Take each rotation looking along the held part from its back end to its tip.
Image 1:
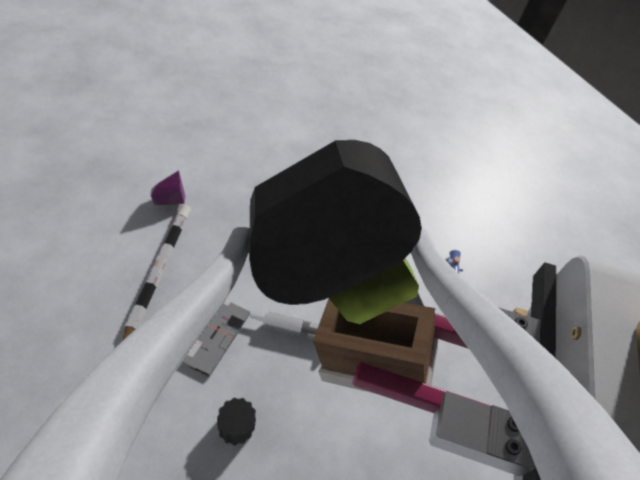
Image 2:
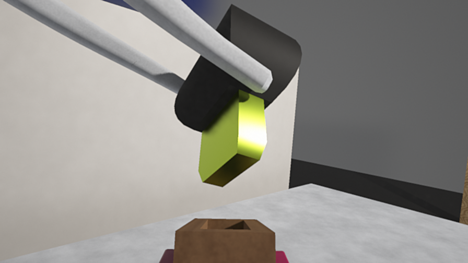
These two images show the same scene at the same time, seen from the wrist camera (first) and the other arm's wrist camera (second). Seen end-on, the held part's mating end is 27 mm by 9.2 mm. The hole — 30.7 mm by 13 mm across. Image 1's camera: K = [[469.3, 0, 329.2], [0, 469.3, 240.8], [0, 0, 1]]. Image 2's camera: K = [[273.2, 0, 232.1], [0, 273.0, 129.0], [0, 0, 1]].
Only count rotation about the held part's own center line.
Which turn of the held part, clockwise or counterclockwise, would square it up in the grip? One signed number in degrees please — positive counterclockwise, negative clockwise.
-9
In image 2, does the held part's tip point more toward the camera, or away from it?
Toward
